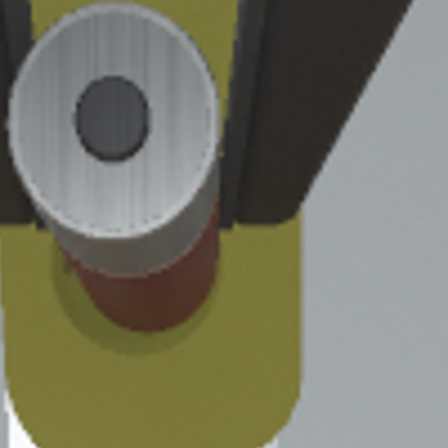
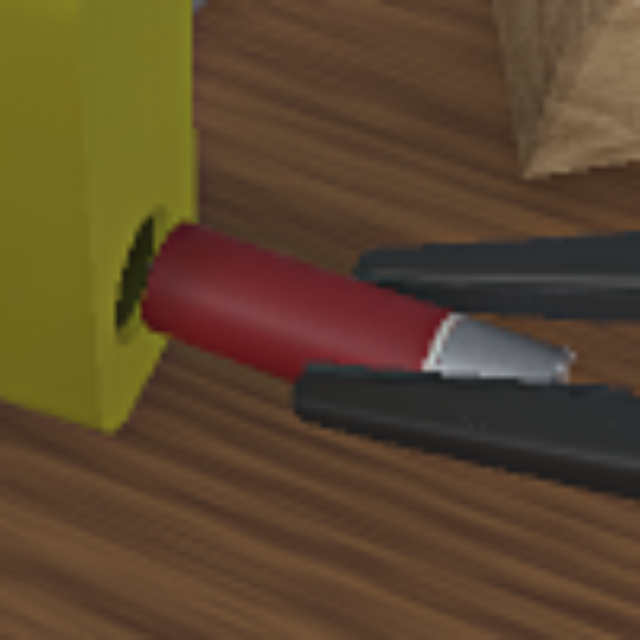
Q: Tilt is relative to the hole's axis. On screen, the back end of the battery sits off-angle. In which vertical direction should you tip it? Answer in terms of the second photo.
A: Up

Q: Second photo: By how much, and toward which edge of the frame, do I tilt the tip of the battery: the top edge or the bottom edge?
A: 4° toward the bottom edge

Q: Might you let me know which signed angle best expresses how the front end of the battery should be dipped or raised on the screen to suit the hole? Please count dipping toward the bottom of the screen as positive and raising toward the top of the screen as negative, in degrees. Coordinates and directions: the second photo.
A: +4°

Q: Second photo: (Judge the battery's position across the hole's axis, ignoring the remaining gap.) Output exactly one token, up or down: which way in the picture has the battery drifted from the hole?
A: up

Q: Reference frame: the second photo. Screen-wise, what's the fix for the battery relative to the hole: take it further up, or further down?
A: Take it further down on the screen.

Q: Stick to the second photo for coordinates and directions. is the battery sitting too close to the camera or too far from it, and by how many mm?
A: too far from the camera, 1 mm

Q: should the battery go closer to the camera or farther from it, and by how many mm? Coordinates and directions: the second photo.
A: closer to the camera, 1 mm

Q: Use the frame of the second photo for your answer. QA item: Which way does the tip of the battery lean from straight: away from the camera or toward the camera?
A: The tip leans 3° away from the camera.

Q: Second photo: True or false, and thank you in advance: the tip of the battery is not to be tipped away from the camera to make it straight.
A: True
